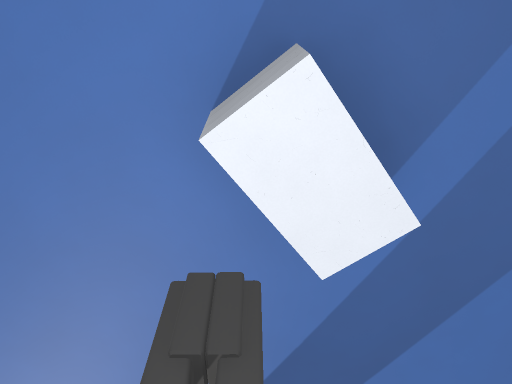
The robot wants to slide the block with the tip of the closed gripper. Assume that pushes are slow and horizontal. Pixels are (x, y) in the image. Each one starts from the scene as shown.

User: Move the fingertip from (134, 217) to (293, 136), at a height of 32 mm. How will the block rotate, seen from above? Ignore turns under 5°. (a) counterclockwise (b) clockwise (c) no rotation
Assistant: b

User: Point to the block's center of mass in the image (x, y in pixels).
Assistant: (309, 165)

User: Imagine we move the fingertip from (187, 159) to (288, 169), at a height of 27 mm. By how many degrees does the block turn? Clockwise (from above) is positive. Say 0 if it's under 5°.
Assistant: 17

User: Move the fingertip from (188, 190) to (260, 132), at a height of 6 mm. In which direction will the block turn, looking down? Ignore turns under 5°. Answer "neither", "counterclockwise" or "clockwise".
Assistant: clockwise

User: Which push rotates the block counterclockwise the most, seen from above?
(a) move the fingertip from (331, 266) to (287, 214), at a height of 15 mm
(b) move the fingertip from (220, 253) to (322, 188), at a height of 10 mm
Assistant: (b)

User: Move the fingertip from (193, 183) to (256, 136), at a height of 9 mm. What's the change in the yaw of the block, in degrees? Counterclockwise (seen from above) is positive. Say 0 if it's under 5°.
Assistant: -24
